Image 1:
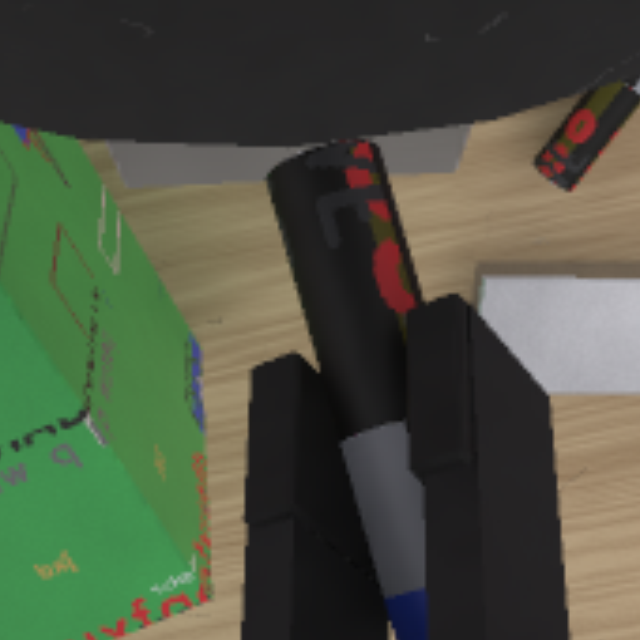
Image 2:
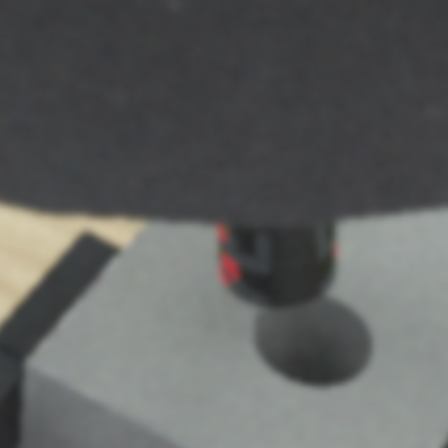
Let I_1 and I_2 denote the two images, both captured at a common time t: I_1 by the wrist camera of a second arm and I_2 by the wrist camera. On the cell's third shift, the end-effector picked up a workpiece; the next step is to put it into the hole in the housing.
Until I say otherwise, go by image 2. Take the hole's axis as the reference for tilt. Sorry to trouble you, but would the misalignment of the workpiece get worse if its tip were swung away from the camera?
No

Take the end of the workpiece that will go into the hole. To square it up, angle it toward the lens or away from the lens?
Away from the lens

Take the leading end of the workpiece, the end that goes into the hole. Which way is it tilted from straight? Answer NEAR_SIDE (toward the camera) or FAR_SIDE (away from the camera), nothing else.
NEAR_SIDE

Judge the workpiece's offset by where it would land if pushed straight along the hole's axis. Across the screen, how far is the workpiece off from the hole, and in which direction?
4.6 mm to the left

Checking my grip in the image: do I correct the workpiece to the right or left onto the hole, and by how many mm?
Right, 4.6 mm

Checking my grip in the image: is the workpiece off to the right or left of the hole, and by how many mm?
Left, 4.6 mm

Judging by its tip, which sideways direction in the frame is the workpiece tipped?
Right

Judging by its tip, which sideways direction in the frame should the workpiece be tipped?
Left

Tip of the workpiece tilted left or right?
Right

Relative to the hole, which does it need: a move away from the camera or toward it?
toward

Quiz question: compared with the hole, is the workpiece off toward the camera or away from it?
Away from it

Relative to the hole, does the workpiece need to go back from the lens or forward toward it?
Forward toward the lens, 2.2 mm.
